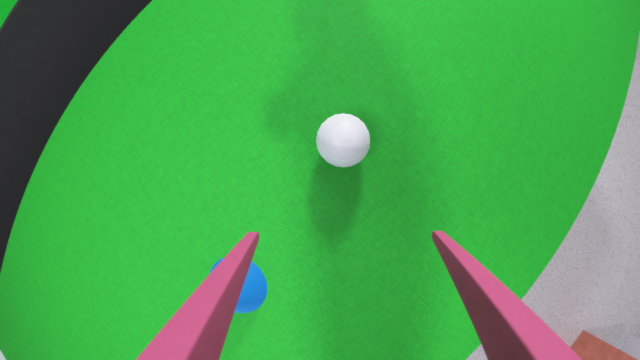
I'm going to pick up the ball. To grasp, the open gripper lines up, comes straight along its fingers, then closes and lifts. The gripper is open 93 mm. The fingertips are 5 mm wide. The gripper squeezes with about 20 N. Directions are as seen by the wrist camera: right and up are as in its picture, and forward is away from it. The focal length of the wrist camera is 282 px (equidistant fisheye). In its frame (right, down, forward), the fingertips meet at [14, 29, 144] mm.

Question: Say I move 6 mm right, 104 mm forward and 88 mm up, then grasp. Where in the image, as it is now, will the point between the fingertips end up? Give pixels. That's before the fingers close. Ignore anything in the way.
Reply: [342, 114]

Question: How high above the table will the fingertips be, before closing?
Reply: 38 mm

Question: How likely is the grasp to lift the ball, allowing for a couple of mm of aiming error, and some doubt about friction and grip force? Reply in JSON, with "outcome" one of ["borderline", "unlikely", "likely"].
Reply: {"outcome": "unlikely"}

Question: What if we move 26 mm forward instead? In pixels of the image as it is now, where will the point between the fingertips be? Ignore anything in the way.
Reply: [343, 228]

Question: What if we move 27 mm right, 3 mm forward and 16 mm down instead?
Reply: [393, 262]

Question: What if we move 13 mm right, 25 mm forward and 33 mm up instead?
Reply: [364, 173]

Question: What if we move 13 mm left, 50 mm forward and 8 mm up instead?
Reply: [321, 210]

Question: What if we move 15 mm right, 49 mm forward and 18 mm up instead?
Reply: [362, 196]

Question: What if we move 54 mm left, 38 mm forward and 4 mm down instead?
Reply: [260, 230]

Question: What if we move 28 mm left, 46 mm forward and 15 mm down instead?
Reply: [300, 244]

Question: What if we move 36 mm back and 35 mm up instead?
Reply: [356, 164]
